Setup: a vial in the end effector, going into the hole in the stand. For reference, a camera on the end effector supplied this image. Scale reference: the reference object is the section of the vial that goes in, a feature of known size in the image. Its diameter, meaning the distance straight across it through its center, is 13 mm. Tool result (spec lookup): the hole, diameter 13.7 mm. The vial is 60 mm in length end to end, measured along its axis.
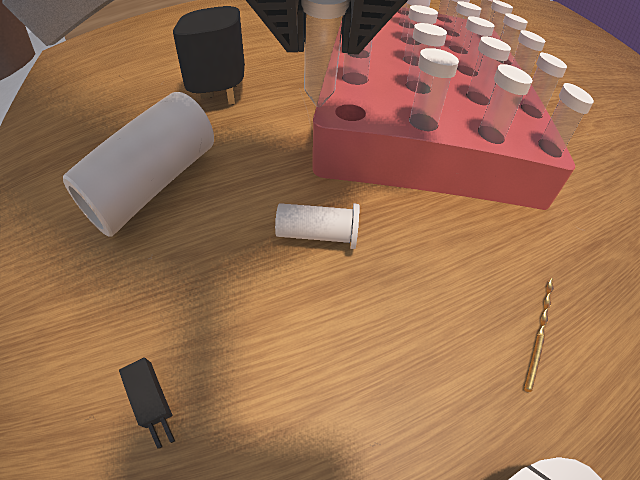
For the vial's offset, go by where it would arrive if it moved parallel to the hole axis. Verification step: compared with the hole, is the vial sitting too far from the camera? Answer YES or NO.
YES
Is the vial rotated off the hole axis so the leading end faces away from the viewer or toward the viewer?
Away
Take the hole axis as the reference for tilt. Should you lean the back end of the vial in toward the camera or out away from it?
away
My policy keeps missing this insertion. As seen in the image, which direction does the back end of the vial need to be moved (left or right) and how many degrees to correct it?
Left, 2 degrees
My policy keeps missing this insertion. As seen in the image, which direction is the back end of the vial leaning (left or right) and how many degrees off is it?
Right, 2 degrees
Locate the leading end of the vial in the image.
(318, 104)
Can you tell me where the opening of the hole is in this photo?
(350, 112)
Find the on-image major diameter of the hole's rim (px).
31 px
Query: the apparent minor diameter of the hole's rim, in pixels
16 px
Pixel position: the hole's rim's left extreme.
(335, 111)
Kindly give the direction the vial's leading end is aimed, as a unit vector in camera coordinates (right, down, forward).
[-0.07, 0.30, 0.95]
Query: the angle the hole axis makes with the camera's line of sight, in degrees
57 deg
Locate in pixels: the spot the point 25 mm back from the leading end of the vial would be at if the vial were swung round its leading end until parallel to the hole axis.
(320, 54)
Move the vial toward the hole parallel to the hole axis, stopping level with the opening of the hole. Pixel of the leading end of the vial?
(318, 108)
